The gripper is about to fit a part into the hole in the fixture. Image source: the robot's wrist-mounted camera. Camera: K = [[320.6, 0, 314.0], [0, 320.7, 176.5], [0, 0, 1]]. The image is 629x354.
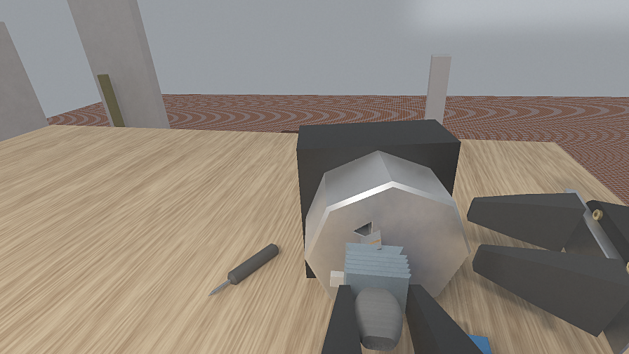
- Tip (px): (373, 238)
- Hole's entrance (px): (365, 231)
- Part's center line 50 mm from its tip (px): (377, 325)
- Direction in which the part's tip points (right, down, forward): [0.14, -0.34, 0.93]
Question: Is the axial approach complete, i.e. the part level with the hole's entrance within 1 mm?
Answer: No
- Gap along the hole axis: 9.6 mm
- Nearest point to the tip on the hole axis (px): (368, 243)
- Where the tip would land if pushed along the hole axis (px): (369, 225)
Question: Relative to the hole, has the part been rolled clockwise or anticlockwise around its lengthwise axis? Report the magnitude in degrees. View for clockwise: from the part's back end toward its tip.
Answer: Clockwise, 2 degrees
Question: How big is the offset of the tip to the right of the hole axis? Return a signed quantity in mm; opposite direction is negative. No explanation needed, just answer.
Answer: 2.5
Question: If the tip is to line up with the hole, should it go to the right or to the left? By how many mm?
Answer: Left, 2.5 mm
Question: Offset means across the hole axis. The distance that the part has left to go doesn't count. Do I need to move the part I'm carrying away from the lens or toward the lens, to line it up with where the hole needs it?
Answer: I need to move it away from the lens.
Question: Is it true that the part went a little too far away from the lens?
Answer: No
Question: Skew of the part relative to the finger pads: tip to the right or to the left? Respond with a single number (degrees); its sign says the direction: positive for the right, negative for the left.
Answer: 8
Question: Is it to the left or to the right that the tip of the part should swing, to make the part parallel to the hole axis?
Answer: Left
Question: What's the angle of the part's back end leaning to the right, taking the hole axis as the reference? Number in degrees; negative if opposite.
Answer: -6
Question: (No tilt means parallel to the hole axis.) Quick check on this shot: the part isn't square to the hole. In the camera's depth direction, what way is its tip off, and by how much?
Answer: Away from the camera, 9°
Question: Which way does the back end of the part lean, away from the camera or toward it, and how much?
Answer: Toward the camera, 9 degrees.
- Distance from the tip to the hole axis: 3.5 mm
